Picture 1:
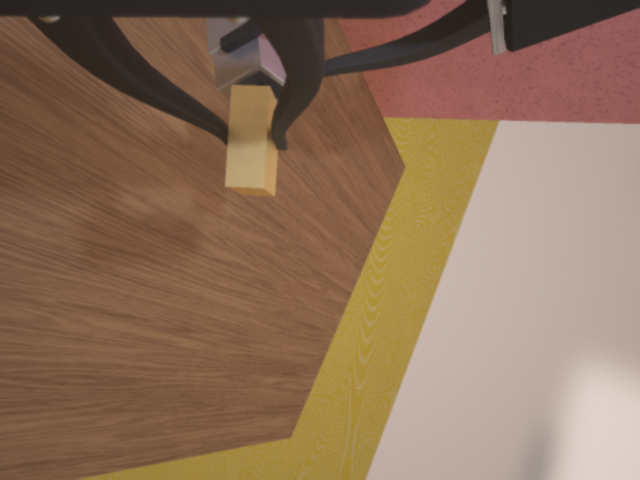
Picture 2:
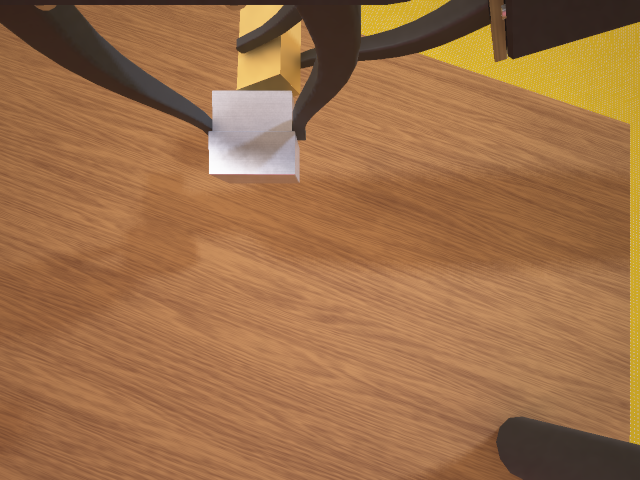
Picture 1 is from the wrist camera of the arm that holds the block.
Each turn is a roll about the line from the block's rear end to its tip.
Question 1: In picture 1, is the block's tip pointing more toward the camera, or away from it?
away
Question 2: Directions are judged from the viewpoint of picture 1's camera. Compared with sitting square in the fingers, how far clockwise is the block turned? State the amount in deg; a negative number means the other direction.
-4
